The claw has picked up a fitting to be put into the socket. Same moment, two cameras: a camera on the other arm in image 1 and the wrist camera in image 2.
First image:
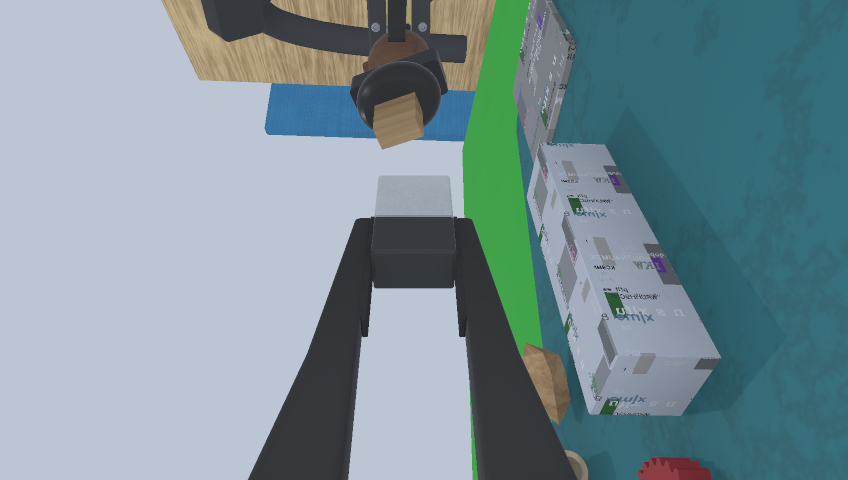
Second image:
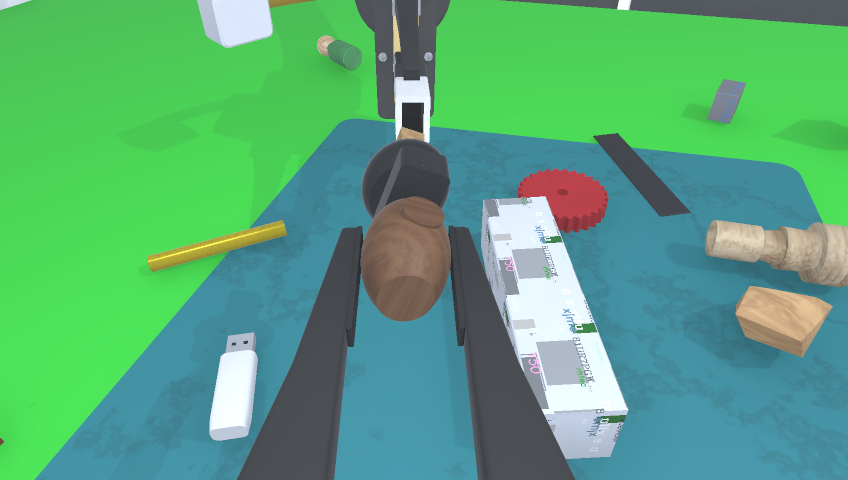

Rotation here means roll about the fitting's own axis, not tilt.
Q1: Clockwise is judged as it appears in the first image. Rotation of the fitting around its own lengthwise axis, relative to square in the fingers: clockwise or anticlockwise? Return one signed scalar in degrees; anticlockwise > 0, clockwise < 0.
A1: +20

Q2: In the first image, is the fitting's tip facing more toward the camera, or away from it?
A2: Toward
